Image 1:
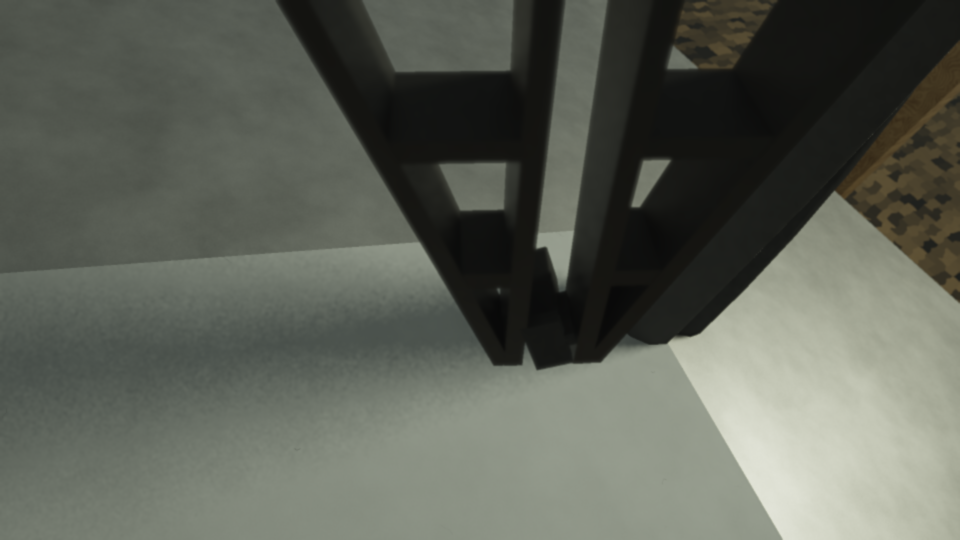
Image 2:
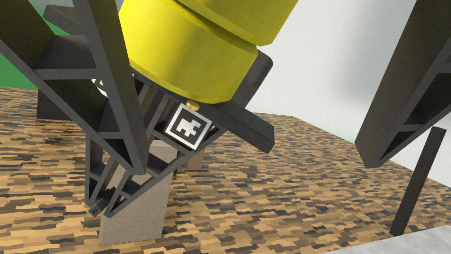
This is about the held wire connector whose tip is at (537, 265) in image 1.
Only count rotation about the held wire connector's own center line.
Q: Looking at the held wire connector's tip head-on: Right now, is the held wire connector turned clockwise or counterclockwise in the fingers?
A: Clockwise
